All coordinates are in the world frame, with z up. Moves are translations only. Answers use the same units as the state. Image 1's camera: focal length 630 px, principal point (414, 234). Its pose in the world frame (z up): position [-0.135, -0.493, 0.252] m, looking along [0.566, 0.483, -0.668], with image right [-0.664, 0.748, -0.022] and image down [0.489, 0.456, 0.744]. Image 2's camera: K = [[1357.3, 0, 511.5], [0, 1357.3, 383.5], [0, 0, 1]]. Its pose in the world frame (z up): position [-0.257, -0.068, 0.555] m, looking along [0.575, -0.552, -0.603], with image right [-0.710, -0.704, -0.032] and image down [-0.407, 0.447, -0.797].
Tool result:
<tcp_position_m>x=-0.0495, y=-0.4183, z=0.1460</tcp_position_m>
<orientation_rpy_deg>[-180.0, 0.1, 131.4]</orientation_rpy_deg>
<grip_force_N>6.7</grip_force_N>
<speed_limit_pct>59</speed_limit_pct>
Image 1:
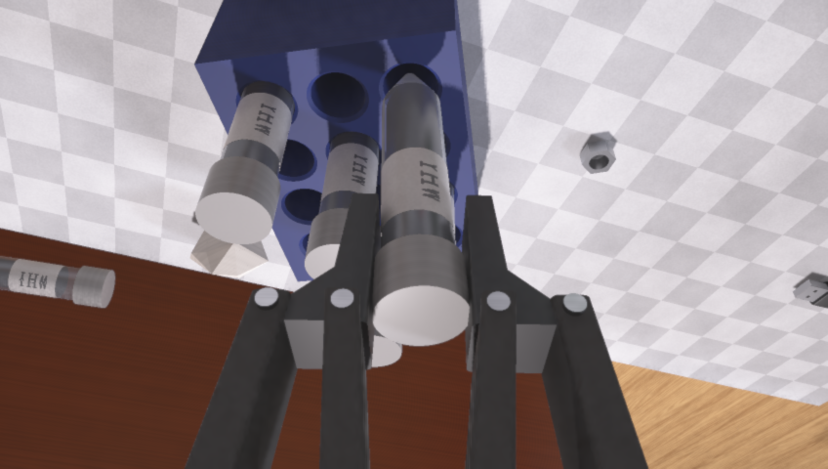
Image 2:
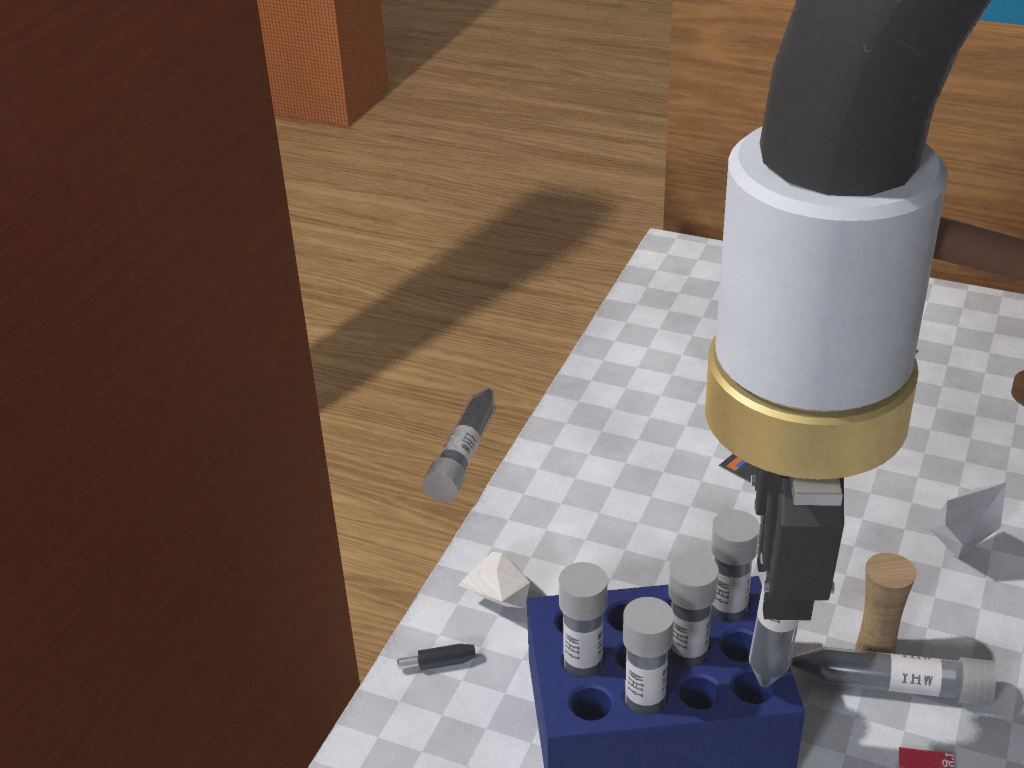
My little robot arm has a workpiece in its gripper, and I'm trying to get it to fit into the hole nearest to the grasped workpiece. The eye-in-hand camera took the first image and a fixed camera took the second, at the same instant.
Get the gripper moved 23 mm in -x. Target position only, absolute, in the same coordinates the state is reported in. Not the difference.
x=-0.0725, y=-0.4183, z=0.1460
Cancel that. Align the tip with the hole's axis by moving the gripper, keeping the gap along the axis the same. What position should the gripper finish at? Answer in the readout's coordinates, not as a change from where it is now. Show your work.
Now at x=-0.0495, y=-0.4183, z=0.1460
Move by x=0.0034, y=0.0033, z=0.0000
x: -0.0495 + 0.0034 = -0.0461
y: -0.4183 + 0.0033 = -0.4150
z: 0.1460 + 0.0000 = 0.1460
Answer: x=-0.0461, y=-0.4150, z=0.1460
